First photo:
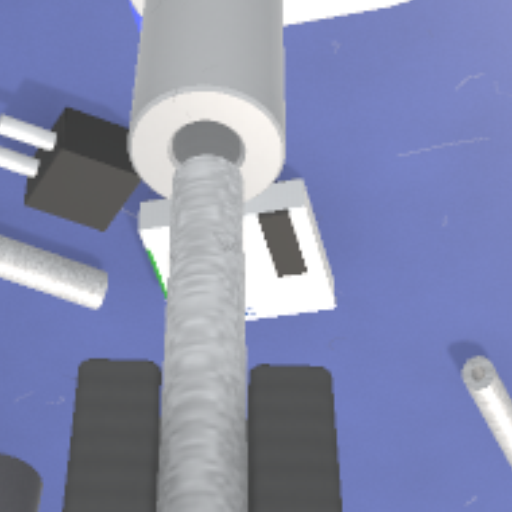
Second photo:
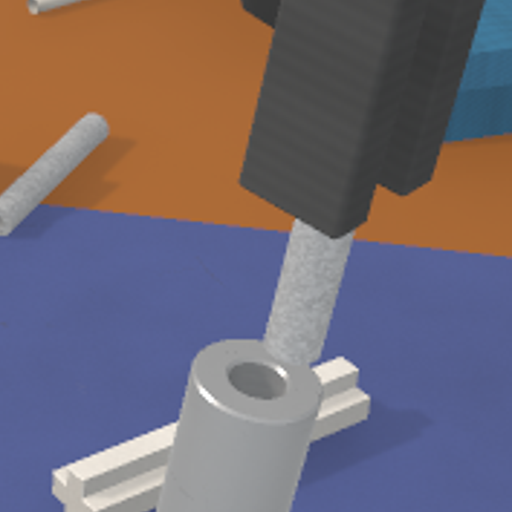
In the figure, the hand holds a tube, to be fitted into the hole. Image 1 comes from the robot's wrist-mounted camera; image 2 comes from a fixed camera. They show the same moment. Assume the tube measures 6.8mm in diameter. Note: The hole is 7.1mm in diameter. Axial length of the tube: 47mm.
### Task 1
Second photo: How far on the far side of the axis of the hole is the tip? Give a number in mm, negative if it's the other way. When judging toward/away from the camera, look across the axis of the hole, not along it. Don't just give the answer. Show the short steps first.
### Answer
The second photo: tip at (292, 346), hole at (258, 378)
The first photo: tip at (207, 182), hole at (206, 151)
Let g be the gap along the axis, d the offset away from the second photo's camera, and s the offset to the right in the second photo
s ≈ 2.9 mm
In the second photo it looks 4.7 mm out along the axis: 0.8 g + 0.6 d = 4.7
In the first photo it looks 0.3 mm across the axis (right is positive): -0.88 d - 0.47 s = 0.3
Solving: g = 7.3 mm, d = -1.9 mm
So: -1.9
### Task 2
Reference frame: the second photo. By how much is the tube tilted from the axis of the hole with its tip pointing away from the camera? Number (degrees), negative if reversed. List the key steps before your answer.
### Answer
If it were straight, the tube would be seen about 54° from end-on
It's seen about 53° from end-on
Its rear end leans 54 - 53 = 1° toward the camera, so its tip points away from the camera
So: 1
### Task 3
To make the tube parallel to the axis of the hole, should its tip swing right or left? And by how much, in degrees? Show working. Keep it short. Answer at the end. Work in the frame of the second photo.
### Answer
Tip at (292, 346)
10 mm back along its center line: (310, 278)
If it were straight, that would be at (311, 277)
The difference has a component of 0.9 px left
At about 8.85 px/mm, that's 0.9 / 8.85 = 0.1 mm
Its rear end leans asin(0.1 / 10) = 1° that way, so its tip points right
So: Left, 1°
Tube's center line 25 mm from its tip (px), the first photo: (203, 441)
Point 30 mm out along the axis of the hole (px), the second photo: (314, 170)
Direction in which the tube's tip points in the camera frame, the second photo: [-0.14, 0.81, 0.57]
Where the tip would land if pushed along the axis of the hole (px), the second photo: (279, 393)
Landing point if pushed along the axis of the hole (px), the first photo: (210, 124)
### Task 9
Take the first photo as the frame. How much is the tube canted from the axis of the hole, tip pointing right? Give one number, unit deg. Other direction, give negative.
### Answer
-1
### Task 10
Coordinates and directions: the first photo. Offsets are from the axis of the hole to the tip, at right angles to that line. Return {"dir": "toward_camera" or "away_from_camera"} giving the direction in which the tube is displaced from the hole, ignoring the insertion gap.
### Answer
{"dir": "toward_camera"}
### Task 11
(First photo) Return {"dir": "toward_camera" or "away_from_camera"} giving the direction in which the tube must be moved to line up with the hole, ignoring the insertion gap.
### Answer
{"dir": "away_from_camera"}
